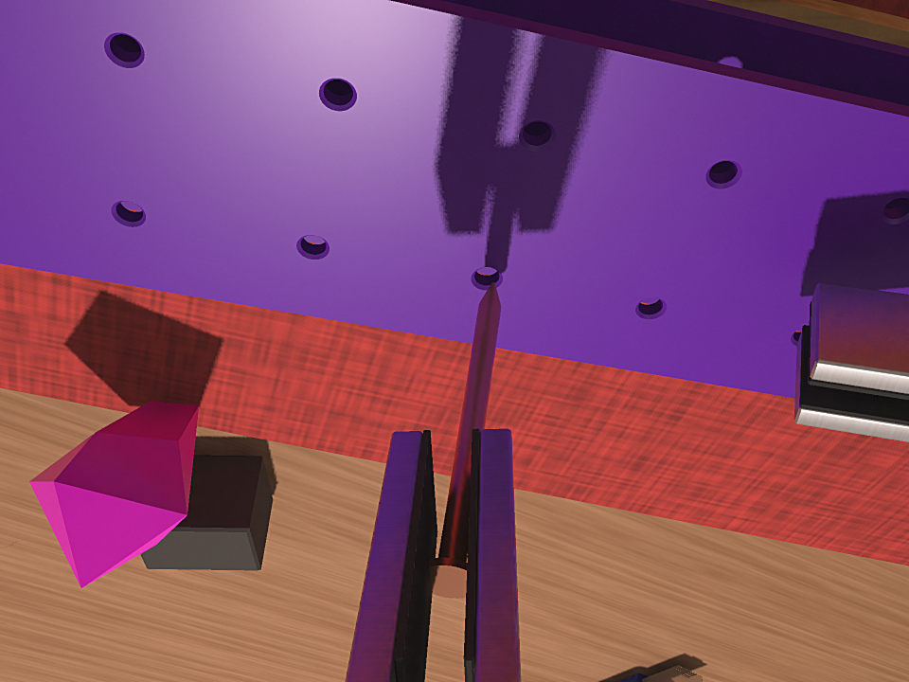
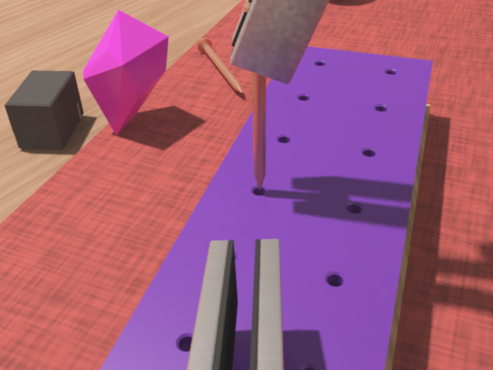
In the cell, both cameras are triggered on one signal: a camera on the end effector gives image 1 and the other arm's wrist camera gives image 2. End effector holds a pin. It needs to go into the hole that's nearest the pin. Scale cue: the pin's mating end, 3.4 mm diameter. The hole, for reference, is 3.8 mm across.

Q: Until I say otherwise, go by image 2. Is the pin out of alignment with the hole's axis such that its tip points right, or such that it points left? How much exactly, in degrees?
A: 1° left
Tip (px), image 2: [259, 189]
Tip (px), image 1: [493, 283]
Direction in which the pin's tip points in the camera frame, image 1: [0.13, -0.72, 0.68]
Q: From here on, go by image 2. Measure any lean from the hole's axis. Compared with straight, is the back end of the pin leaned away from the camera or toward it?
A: Away from the camera
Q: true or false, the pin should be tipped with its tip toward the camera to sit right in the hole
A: false
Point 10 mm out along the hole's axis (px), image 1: [487, 325]
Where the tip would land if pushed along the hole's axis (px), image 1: [493, 278]
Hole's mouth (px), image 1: [486, 278]
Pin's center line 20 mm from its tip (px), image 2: [259, 124]
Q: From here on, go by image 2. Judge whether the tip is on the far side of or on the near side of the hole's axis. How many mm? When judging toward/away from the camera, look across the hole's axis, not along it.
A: 1 mm to the near side
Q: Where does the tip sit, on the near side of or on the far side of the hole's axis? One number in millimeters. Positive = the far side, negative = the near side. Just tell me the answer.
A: -1
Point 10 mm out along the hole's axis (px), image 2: [259, 161]
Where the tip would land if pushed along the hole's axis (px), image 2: [259, 192]
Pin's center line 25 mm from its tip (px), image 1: [474, 410]
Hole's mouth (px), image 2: [259, 190]
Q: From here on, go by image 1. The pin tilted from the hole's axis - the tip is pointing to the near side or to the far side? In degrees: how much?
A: 0°
